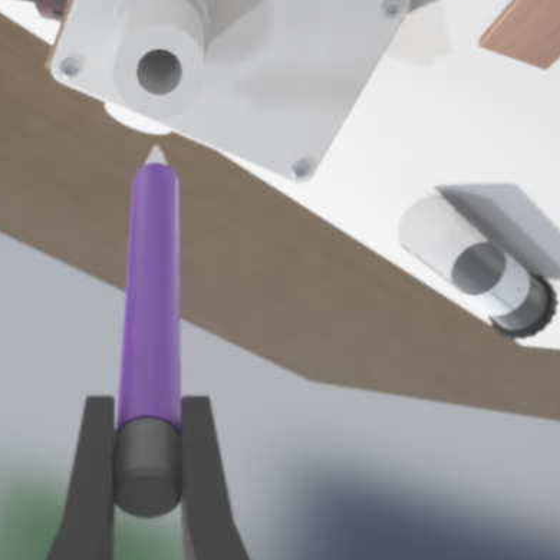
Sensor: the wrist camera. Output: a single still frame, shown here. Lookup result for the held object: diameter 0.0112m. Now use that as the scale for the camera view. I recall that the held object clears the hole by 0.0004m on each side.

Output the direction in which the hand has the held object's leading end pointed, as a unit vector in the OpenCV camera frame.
[0.02, -0.62, 0.78]
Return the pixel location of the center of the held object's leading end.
(156, 147)
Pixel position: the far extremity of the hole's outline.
(158, 95)
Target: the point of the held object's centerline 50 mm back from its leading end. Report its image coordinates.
(154, 233)
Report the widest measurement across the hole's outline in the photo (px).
46 px
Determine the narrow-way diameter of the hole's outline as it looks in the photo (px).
46 px
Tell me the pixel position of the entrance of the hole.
(159, 72)
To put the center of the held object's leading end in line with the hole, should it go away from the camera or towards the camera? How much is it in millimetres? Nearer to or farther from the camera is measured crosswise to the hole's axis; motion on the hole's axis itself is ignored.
Towards, 19 mm
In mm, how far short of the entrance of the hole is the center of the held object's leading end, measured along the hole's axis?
4 mm
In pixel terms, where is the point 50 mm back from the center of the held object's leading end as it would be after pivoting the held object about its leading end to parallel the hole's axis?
(154, 233)
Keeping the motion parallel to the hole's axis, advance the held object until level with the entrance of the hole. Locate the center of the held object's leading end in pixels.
(156, 141)
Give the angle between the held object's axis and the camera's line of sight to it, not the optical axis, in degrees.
22 degrees
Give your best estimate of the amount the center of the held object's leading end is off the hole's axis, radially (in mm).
19 mm
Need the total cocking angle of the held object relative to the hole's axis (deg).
0 degrees
